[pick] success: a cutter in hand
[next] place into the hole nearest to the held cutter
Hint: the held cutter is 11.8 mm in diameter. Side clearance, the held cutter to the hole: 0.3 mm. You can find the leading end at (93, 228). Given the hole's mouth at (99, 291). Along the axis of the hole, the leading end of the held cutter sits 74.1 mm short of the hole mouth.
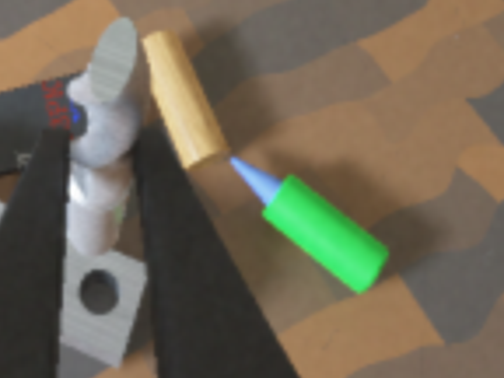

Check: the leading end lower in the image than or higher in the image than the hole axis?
higher

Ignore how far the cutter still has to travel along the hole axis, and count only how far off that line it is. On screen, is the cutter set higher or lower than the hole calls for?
higher

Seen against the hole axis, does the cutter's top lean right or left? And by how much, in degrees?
right, 1°

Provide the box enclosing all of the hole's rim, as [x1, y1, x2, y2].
[78, 268, 120, 315]

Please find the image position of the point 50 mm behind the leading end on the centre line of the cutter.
(100, 170)

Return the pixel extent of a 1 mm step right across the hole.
3.4

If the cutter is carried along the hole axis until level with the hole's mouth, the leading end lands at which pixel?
(93, 283)
